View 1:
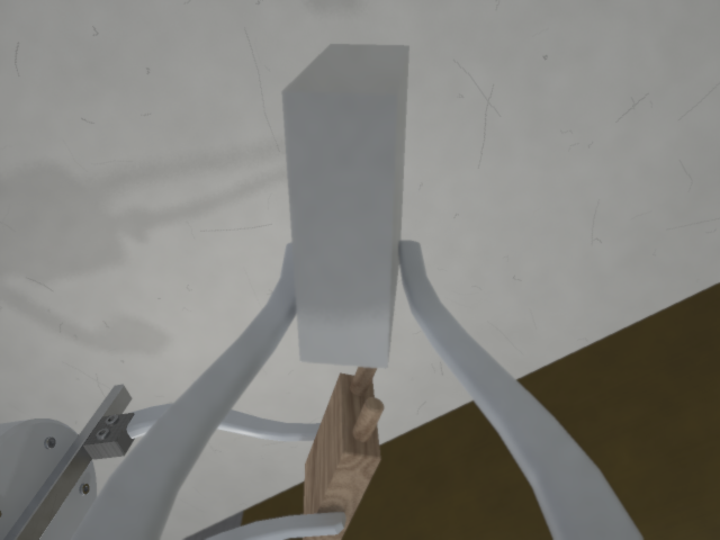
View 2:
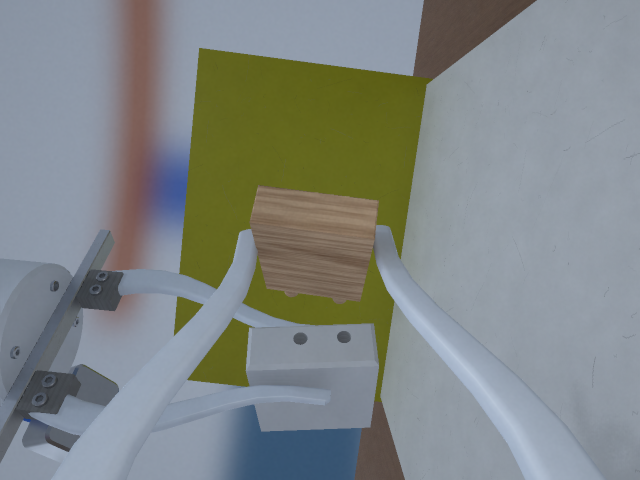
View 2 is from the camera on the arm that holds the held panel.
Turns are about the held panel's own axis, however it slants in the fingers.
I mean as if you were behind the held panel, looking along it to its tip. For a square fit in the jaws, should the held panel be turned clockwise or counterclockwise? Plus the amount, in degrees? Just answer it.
10° counterclockwise

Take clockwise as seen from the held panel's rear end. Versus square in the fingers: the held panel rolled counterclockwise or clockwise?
clockwise
